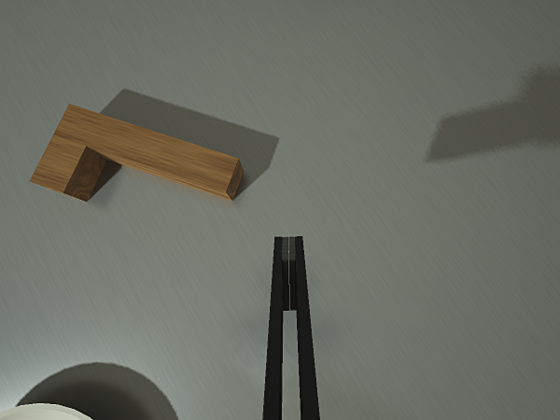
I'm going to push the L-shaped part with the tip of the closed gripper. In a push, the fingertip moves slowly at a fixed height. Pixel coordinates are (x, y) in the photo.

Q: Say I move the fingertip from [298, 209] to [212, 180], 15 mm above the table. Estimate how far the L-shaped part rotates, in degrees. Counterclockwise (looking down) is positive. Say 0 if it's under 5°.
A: 0
